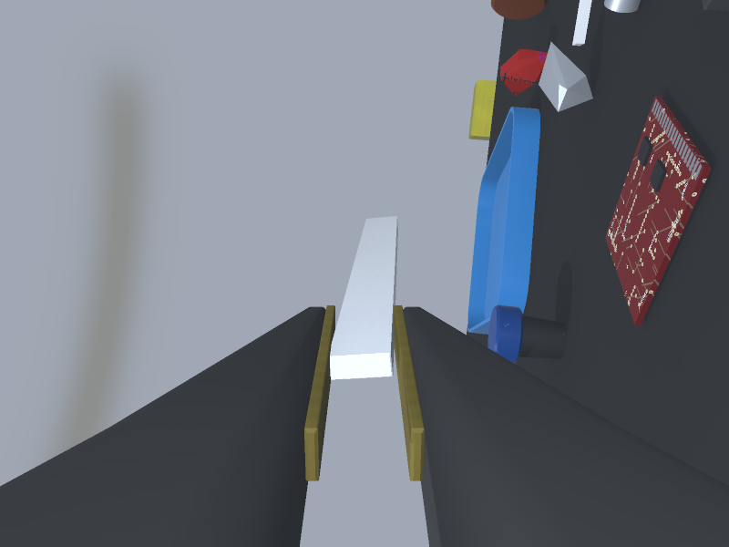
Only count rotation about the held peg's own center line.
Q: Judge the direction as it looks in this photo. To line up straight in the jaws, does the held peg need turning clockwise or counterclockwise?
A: Clockwise

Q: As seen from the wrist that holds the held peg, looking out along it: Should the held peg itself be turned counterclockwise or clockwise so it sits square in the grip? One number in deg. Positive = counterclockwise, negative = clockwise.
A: -6
